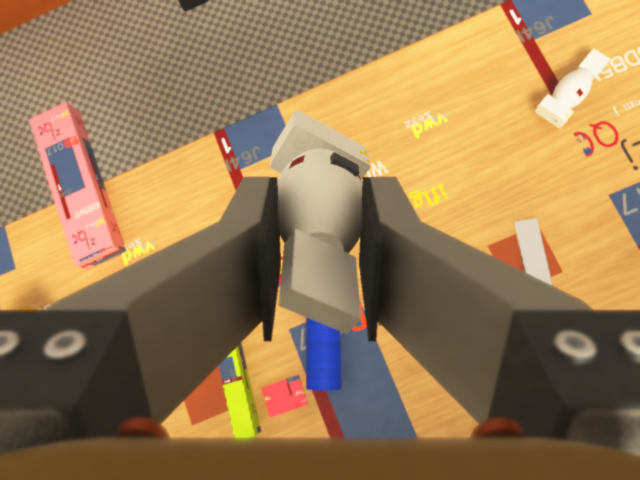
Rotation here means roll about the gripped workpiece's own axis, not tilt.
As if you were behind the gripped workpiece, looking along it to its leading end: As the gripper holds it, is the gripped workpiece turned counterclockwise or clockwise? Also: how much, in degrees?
31° clockwise

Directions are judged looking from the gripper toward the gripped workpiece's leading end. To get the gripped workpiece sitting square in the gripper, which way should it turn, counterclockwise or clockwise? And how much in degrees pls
31° counterclockwise

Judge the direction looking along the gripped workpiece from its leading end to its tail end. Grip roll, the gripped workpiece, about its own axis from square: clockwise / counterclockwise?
Counterclockwise
